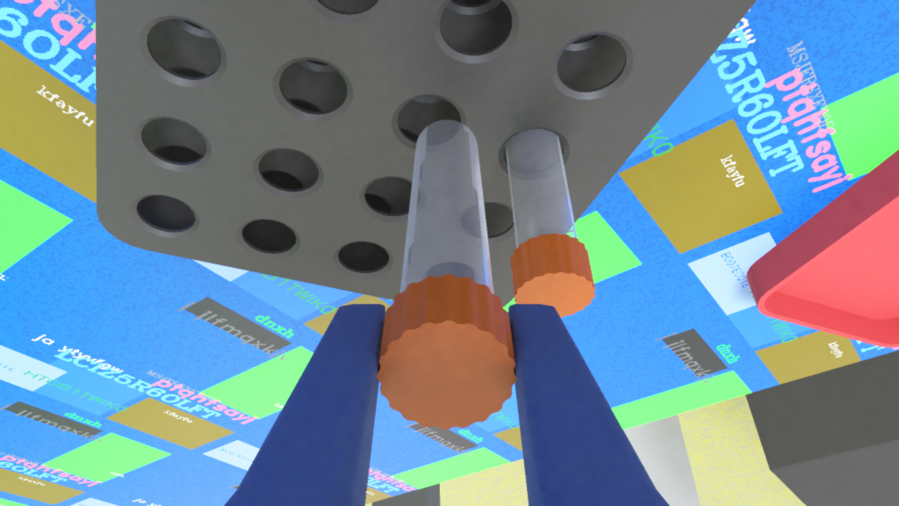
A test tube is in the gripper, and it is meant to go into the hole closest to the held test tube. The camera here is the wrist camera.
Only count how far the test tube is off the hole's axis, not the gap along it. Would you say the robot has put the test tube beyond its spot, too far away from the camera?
No
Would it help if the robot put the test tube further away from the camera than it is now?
Yes
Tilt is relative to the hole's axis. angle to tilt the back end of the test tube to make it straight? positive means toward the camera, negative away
-22°
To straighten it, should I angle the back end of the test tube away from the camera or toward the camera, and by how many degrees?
Away from the camera, 22 degrees
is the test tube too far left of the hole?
no
